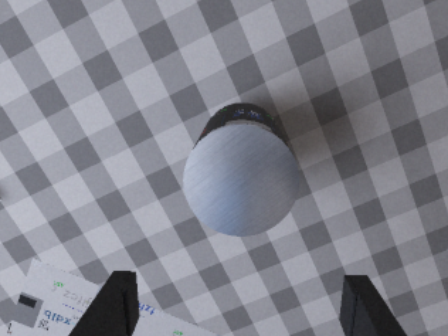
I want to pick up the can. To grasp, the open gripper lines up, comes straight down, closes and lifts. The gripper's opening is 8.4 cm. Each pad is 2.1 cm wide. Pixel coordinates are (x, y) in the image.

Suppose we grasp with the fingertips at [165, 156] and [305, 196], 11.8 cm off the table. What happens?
It's held firmly, and lifts cleanly.
